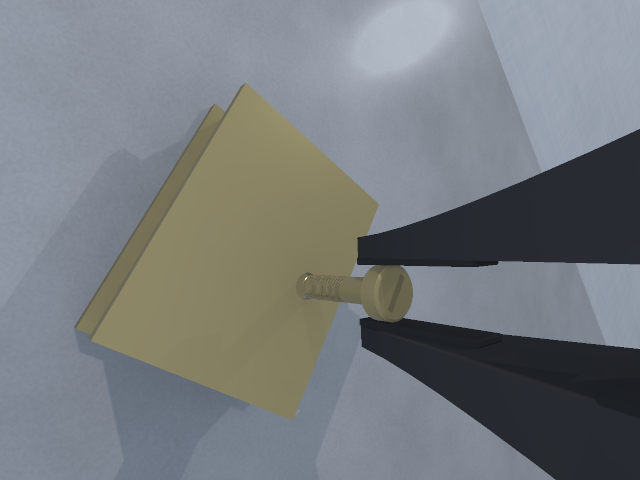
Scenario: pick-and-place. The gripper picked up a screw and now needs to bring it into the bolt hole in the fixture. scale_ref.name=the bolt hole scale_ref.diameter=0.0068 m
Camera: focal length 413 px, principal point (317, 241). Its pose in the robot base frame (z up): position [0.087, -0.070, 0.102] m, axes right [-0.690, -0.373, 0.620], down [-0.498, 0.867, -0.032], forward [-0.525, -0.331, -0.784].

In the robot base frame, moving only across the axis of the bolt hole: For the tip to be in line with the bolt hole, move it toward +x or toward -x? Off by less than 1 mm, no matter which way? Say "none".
none

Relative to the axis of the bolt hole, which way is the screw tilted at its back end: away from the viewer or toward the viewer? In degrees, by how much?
0°

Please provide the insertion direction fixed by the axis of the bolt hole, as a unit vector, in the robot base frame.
[0.00, 0.00, -1.00]

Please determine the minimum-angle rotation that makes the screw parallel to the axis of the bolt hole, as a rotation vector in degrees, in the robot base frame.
[0, 0, 0]

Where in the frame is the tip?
(310, 286)

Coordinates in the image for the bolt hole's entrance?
(307, 286)

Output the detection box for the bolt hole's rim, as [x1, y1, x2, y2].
[296, 272, 317, 299]

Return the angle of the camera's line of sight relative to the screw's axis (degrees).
38

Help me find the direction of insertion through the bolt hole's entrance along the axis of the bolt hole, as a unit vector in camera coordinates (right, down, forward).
[-0.62, 0.03, 0.78]

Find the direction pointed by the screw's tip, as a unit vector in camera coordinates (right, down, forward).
[-0.62, 0.04, 0.78]

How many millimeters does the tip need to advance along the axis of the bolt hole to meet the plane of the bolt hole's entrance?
1 mm

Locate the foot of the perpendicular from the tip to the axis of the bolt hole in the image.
(310, 286)

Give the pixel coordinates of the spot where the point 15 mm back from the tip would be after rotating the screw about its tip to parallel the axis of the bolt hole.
(352, 290)

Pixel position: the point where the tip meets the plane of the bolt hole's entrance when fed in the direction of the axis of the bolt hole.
(307, 286)

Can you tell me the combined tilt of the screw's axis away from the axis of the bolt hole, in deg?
0
